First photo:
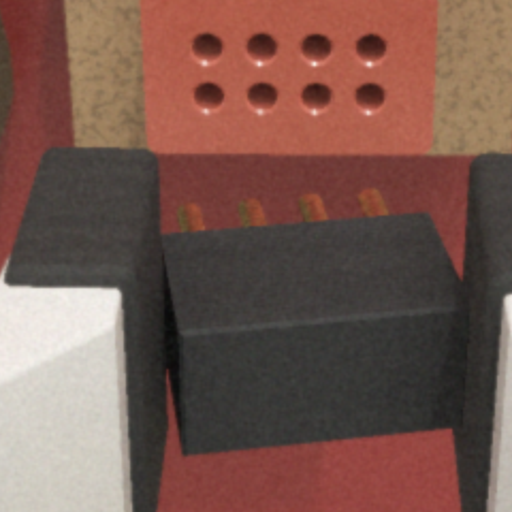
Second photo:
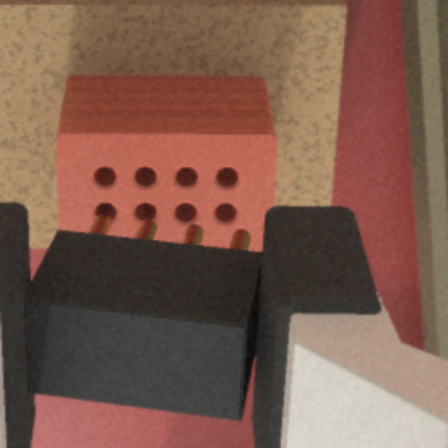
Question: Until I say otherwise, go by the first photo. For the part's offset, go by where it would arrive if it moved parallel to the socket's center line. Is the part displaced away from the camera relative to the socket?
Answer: Yes
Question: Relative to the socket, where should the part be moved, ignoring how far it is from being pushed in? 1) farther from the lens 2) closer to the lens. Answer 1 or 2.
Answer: 2
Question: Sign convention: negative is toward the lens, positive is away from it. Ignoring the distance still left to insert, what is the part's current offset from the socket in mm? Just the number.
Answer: 4.6
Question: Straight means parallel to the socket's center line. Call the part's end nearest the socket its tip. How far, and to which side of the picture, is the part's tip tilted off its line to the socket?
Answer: 11° to the left
